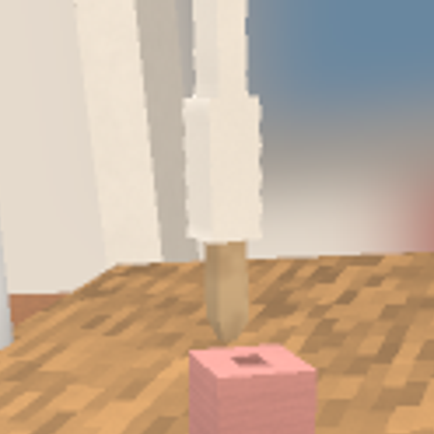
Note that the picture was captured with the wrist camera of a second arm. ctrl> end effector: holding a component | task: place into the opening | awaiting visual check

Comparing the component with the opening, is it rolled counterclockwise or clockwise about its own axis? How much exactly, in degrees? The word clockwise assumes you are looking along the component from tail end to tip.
Hard to tell from this view: probably between 3 deg counterclockwise and 40 deg counterclockwise. I'd look again from closer, or from another side.
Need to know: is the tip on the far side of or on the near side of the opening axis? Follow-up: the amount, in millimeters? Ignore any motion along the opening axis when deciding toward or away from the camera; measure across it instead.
Unclear from this view: somewhere between 9.0 mm to the near side and 2.0 mm to the far side. I'd look again from closer, or from another side.
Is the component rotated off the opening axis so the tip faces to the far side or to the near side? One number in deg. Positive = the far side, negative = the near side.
1
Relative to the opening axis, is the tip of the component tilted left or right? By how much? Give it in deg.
1 deg right
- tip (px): (226, 339)
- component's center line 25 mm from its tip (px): (222, 189)
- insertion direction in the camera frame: [0.02, 0.93, 0.36]
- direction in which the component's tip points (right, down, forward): [0.04, 0.93, 0.37]
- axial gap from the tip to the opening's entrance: 3.9 mm
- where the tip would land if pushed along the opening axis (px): (226, 361)
